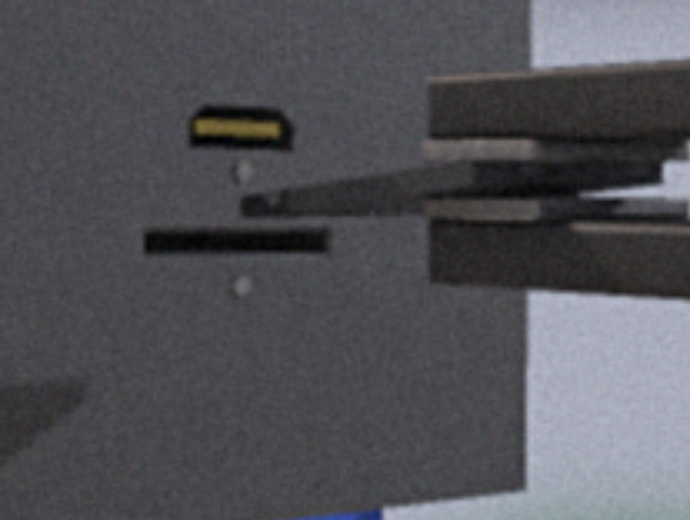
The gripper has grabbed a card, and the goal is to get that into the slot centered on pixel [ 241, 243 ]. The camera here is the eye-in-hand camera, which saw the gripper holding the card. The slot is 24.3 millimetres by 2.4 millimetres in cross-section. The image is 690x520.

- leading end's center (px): (336, 206)
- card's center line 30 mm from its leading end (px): (556, 175)
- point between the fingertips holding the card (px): (501, 180)
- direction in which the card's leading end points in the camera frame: [-0.63, 0.10, 0.77]

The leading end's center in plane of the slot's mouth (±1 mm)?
no
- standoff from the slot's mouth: 18.6 mm
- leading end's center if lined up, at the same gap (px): (352, 247)
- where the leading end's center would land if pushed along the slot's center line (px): (224, 204)

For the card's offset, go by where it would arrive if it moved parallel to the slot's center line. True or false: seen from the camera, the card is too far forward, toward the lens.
True

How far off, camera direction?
2.3 mm too close to the camera.

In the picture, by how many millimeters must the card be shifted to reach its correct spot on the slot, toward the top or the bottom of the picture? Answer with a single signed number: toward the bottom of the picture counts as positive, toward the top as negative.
+4.1 mm

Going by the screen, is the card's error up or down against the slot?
The error is up on the screen.

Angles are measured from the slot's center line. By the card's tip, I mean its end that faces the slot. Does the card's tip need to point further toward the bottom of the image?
No

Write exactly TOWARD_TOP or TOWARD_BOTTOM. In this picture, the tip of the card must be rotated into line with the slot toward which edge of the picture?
TOWARD_TOP

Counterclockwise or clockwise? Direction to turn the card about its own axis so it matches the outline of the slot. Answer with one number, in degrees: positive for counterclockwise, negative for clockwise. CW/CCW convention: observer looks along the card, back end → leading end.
-1.1

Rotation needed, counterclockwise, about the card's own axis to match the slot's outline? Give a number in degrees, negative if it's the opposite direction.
-1.1

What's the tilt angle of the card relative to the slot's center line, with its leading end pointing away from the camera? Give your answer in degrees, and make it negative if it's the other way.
0.3
